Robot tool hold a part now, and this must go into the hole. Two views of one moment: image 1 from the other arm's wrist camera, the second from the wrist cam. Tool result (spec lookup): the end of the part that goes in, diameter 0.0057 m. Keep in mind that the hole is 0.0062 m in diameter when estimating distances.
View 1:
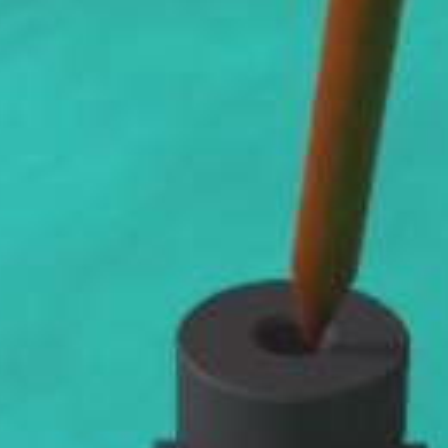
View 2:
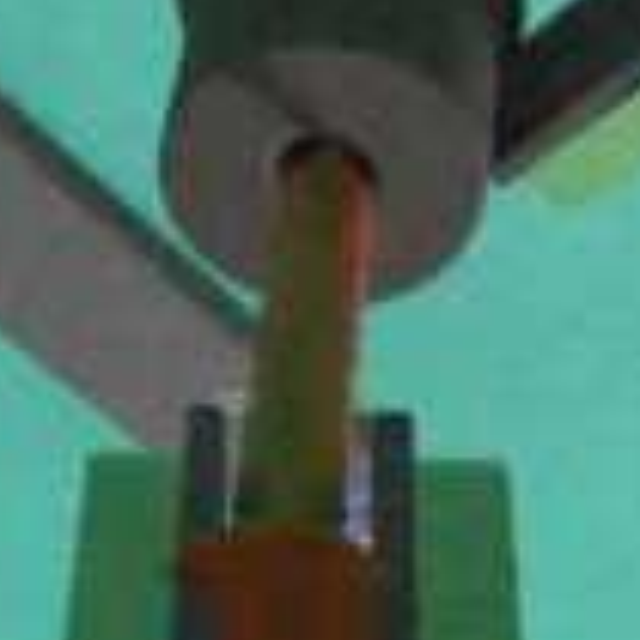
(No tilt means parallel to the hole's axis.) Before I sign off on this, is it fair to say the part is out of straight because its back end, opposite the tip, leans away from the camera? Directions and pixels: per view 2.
No

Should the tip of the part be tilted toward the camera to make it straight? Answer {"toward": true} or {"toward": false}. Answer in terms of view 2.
{"toward": true}

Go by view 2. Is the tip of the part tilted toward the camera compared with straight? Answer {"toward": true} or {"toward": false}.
{"toward": false}

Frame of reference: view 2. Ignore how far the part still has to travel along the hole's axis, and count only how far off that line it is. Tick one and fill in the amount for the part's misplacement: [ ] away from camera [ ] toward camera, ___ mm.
Toward camera, 3 mm
